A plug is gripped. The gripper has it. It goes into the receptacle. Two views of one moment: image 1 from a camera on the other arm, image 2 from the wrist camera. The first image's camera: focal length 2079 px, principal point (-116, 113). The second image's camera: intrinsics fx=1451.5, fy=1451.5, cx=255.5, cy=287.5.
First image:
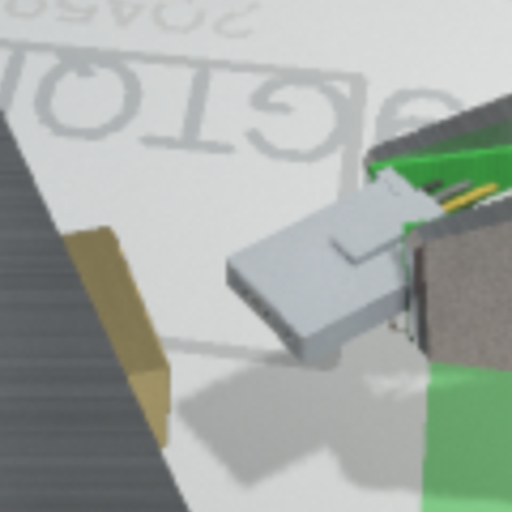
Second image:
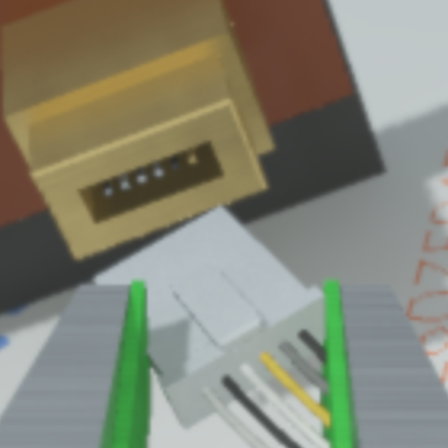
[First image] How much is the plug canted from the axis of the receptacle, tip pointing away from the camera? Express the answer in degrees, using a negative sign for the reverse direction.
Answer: -7.5

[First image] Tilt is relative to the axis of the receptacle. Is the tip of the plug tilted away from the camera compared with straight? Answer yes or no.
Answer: no

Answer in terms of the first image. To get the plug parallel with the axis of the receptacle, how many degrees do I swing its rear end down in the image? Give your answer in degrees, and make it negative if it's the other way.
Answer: 15.8

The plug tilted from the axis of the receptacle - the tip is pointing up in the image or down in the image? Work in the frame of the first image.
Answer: Down

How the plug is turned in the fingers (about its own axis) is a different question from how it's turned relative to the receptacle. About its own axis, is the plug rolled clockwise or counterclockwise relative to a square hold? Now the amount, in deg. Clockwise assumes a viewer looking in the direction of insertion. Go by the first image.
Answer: Counterclockwise, 22.4°

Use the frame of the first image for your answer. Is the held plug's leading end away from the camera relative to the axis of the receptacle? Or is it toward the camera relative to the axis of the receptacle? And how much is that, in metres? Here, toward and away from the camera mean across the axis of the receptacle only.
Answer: 0.0000 m
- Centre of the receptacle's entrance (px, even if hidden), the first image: (140, 333)
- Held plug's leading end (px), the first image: (262, 311)
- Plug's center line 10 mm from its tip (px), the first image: (335, 273)
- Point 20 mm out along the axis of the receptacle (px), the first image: (311, 302)
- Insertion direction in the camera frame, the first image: [-0.98, 0.16, -0.11]
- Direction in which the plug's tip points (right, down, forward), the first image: [-0.88, 0.41, -0.26]
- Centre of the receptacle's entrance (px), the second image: (151, 183)
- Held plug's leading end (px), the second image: (165, 258)
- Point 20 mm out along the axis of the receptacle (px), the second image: (171, 292)
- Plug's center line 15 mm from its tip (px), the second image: (218, 320)
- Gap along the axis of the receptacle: 0.0142 m
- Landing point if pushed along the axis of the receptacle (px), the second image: (151, 182)
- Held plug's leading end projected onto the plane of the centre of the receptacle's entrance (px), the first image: (140, 333)

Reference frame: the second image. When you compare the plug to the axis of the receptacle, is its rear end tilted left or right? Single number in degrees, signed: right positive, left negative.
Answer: 14.9

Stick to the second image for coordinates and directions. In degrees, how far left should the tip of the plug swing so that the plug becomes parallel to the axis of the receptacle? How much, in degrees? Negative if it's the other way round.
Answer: -14.9

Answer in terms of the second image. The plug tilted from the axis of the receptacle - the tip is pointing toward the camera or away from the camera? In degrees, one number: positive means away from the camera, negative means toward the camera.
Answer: 9.3

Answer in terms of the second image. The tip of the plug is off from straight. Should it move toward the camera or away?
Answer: toward

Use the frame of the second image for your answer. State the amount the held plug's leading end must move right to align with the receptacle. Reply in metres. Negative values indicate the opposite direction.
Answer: 0.0000

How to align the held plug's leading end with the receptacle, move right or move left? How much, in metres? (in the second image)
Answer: 0.0000 m
